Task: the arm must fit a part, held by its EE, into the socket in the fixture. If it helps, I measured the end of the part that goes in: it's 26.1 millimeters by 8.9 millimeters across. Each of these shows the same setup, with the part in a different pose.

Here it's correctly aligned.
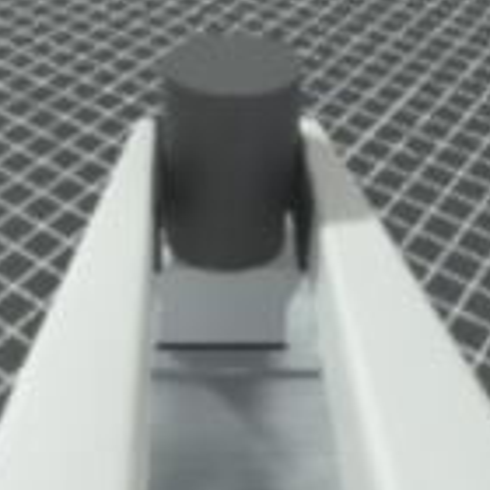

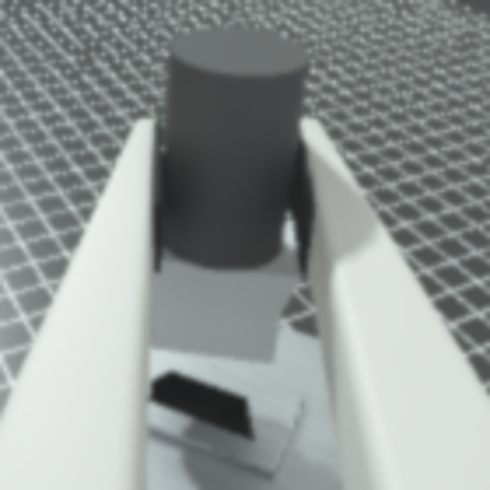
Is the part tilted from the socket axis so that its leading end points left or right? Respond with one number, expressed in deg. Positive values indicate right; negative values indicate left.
0

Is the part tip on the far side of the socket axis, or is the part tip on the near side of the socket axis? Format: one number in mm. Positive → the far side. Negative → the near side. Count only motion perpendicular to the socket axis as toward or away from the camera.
5.0

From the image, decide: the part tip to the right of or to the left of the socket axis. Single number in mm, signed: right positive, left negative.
1.4

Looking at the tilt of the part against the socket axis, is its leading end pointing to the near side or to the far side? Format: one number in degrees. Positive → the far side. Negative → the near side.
0
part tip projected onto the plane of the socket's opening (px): x=207, y=382

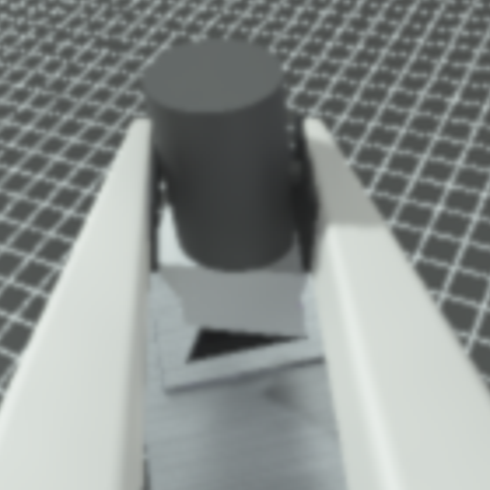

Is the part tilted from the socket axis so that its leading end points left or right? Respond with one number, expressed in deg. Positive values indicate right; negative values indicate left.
0

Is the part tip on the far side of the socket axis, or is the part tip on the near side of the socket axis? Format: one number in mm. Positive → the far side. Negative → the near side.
-5.0

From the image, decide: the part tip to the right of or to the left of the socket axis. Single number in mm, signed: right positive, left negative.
1.7

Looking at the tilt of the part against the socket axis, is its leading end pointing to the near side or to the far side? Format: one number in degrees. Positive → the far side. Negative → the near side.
4
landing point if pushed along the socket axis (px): x=253, y=349

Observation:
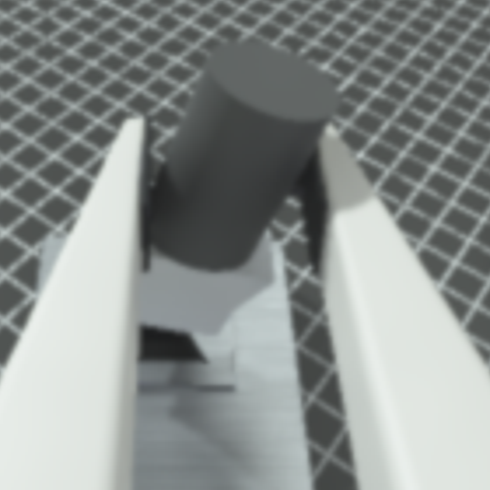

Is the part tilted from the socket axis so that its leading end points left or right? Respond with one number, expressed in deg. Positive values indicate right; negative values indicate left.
-14

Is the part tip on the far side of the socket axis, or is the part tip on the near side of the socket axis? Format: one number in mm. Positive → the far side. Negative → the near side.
0.6

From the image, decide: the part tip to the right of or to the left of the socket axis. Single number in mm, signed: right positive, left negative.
2.5

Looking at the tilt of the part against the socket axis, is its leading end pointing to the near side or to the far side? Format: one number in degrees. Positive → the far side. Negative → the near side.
-2
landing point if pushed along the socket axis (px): x=156, y=339

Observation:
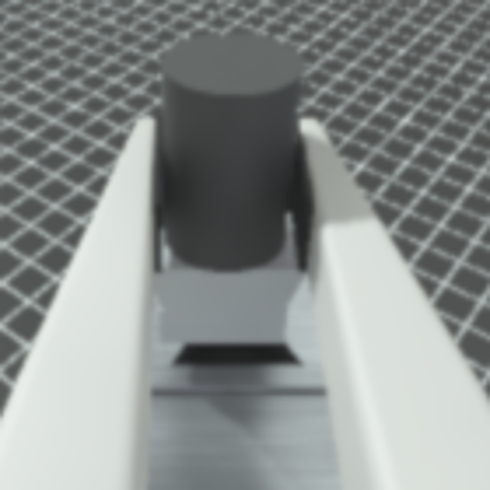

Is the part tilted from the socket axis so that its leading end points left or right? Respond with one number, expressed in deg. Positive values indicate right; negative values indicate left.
0

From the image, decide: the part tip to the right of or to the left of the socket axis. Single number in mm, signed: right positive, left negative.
-3.5

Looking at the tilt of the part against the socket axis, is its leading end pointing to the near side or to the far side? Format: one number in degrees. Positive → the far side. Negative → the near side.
0
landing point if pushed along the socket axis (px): x=219, y=345

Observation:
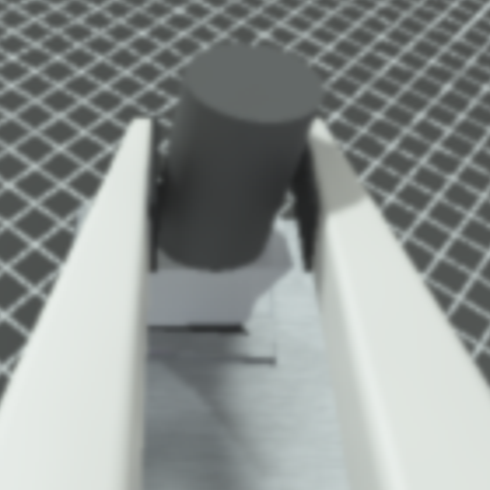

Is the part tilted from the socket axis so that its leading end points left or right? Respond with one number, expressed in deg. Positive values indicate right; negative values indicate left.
-4

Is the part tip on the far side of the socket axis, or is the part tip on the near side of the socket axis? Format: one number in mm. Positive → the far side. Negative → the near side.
0.2

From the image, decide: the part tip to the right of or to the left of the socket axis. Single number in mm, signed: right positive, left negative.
0.5

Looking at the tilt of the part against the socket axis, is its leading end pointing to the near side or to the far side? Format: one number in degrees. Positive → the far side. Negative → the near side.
2
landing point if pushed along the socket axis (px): x=185, y=310

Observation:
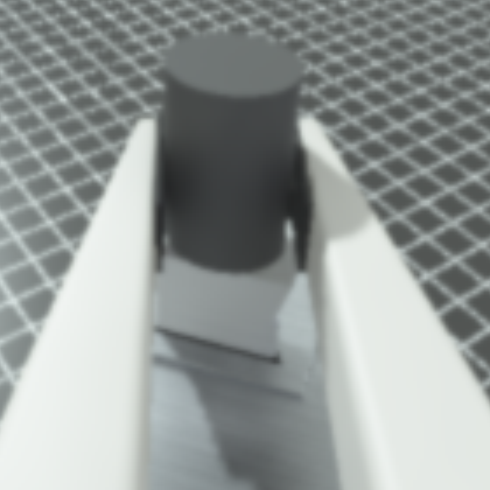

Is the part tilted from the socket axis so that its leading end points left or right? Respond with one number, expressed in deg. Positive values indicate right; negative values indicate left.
0

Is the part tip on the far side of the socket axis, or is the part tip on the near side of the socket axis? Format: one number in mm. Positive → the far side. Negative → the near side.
0.1

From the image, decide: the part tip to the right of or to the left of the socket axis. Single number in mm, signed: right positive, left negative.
-0.2

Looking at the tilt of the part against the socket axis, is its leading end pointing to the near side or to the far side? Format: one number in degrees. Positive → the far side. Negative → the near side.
0
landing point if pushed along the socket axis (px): x=220, y=328

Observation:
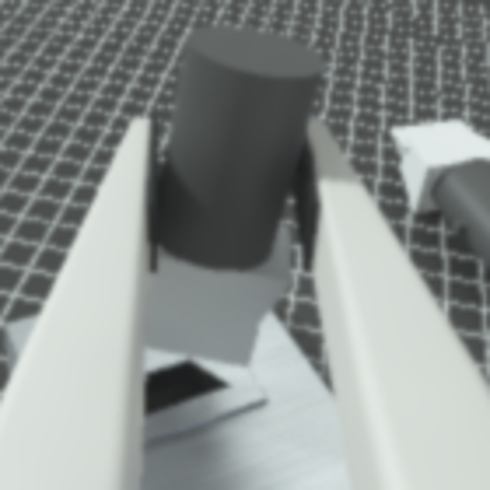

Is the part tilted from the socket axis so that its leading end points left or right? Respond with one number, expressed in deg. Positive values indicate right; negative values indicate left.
-6

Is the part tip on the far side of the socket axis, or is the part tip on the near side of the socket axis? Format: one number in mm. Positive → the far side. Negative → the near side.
2.6

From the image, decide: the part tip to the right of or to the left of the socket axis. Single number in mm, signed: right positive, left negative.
4.4

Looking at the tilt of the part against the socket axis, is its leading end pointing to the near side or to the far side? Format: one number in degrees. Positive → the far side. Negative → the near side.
-5
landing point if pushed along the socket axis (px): x=183, y=380
